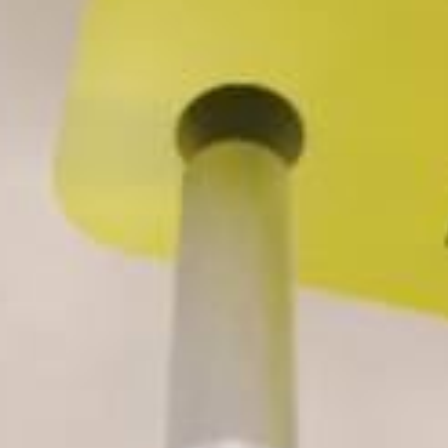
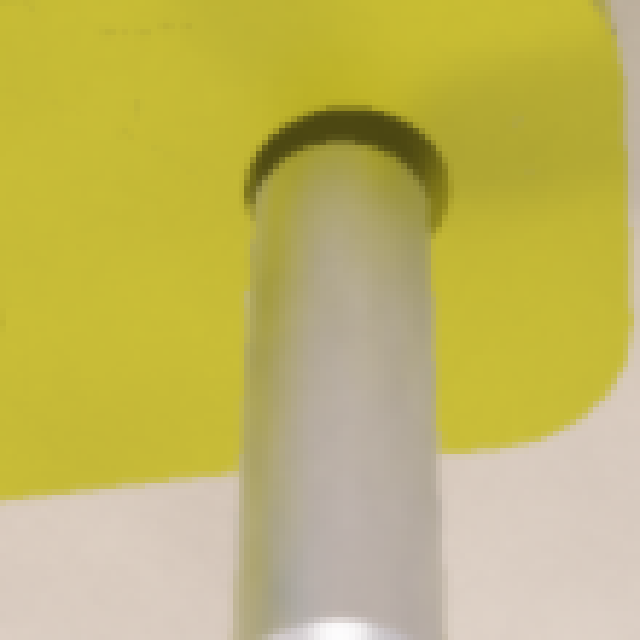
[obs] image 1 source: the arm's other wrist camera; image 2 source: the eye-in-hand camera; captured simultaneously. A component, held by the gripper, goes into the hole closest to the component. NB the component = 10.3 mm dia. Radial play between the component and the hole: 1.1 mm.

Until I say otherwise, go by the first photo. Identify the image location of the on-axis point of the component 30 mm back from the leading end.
(232, 375)

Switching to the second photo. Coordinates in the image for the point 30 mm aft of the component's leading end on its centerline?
(339, 516)

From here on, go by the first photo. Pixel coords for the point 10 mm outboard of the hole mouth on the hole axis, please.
(237, 191)

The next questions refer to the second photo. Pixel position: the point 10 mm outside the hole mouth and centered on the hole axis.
(349, 279)

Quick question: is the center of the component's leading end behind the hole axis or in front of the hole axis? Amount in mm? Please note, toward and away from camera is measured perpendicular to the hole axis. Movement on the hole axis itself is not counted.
In front, 2.0 mm

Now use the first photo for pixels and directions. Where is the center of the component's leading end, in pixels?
(236, 180)

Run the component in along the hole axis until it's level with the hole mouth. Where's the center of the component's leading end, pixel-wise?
(237, 154)

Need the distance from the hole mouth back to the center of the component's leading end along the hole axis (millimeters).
4.8 mm

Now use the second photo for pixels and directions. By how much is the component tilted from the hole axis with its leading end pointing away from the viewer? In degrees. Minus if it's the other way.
0

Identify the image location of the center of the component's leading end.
(340, 205)

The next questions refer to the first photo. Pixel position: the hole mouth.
(239, 137)

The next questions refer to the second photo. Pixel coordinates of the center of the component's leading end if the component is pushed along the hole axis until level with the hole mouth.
(340, 165)

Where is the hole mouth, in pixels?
(347, 192)
